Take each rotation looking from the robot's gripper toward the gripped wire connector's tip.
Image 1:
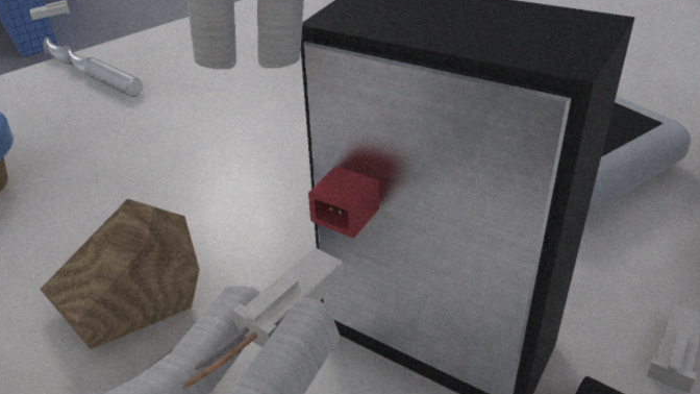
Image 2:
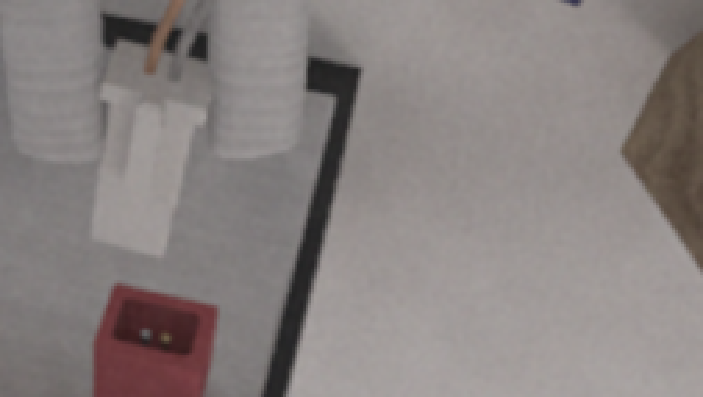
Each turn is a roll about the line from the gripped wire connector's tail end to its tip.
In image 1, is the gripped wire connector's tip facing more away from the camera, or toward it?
Away
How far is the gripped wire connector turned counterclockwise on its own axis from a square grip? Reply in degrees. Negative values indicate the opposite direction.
-15
